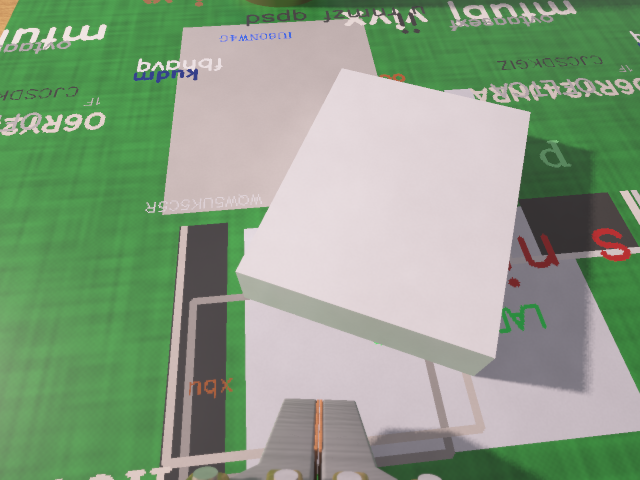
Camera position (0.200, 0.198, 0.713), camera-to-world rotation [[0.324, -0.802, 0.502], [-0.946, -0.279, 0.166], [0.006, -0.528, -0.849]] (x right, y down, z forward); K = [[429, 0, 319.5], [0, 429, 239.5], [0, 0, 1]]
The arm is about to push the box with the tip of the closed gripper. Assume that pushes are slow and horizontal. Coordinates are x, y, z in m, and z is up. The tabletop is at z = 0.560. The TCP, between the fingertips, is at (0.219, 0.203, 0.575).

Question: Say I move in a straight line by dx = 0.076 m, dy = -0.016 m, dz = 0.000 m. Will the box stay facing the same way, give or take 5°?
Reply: No
